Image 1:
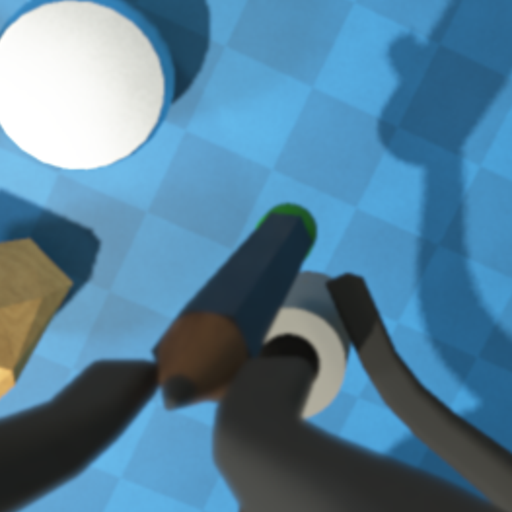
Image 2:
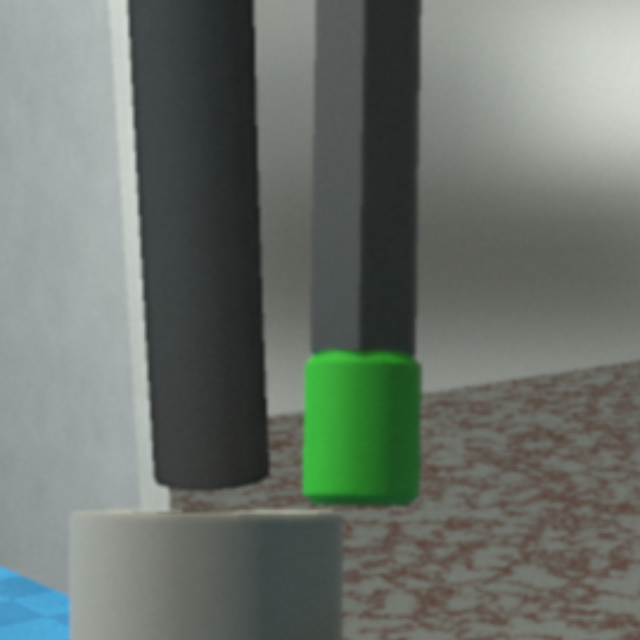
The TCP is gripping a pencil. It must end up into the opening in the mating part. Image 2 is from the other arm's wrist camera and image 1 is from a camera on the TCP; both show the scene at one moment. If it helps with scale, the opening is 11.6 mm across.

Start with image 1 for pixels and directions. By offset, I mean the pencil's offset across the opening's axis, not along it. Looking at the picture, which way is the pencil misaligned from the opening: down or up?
Up
